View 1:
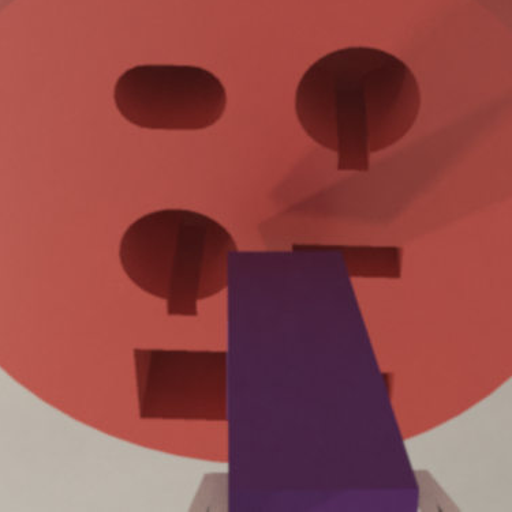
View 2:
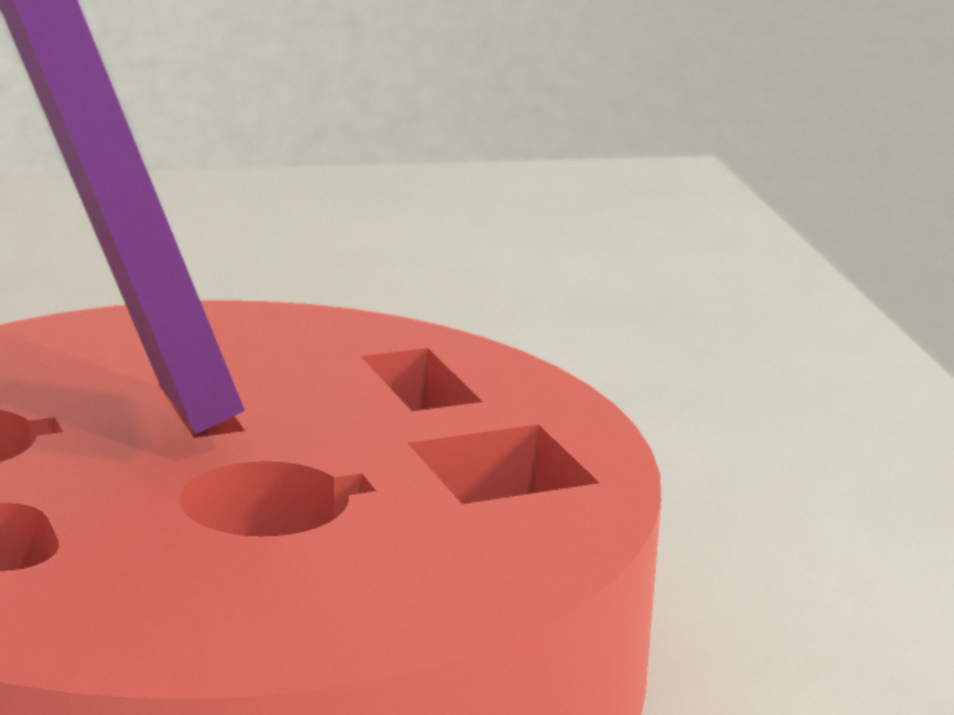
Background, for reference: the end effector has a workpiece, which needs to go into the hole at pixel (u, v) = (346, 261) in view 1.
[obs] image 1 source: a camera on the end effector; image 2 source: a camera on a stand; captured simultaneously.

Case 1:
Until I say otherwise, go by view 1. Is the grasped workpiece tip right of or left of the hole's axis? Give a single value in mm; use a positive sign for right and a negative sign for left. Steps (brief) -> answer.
Leading end at [284, 270], hole at [346, 261]
Gap along the axis ≈ 10.1 mm
Pushed straight in, it lands at [284, 247]
Its miss has a component of 62.0 px left
Scale that way ≈ 3.5 px/mm
Offset = 62.0 / 3.5 = 17.7 mm
So: -17.7
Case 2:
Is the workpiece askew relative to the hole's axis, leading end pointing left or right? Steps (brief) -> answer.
Leading end at [284, 270]
50 mm back along its center line: [296, 350]
If it were straight, that would be at [279, 410]
The difference has a component of 18.5 px right
At about 4.35 px/mm, that's 18.5 / 4.35 = 4.3 mm
Its rear end leans asin(4.3 / 50) = 5° that way, so its leading end points left
So: Left
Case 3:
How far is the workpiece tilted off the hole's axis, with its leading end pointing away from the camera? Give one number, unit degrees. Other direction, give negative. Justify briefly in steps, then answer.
Leading end at [284, 270]
50 mm back along its center line: [296, 350]
If it were straight, that would be at [279, 410]
The difference has a component of 50.1 px towards the camera
At about 3.06 px/mm, that's 50.1 / 3.06 = 16.4 mm
Its rear end leans asin(16.4 / 50) = 19° that way, so its leading end points away from the camera
So: +19
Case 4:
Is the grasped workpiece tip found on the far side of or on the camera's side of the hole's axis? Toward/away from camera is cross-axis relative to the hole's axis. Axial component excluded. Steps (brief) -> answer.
View 1: leading end at [284, 270], hole at [346, 261]
View 2: leading end at [201, 398], hole at [200, 406]
Let g be the gap along the axis, d the offset away from view 1's camera, and s the offset to the right in view 1
s ≈ -17.7 mm
In view 1 it looks 1.8 mm out along the axis: 0.64 g + 0.77 d + 0.04 s = 1.8
In view 2 it looks 1.8 mm out along the axis: 0.91 g + 0.12 d + 0.39 s = 1.8
Solving: g = 10.3 mm, d = -5.3 mm
So: Camera's side
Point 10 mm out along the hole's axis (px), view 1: [348, 284]
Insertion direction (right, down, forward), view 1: [0.03, -0.55, 0.84]
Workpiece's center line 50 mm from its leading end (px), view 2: [115, 190]
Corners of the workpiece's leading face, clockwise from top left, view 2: [160, 386], [206, 365], [245, 410], [195, 433]
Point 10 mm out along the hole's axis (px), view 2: [199, 365]
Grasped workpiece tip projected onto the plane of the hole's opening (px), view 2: [202, 441]
